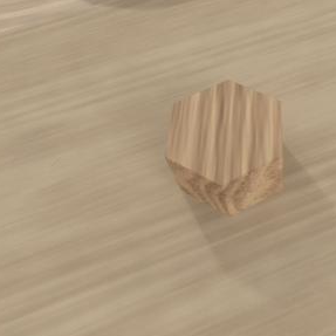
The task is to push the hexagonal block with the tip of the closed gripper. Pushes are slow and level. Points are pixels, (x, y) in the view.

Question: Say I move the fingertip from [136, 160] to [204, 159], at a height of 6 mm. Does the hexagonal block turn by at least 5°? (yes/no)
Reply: no

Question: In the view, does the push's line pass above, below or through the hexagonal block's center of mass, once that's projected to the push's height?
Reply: Through it

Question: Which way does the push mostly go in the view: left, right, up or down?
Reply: right
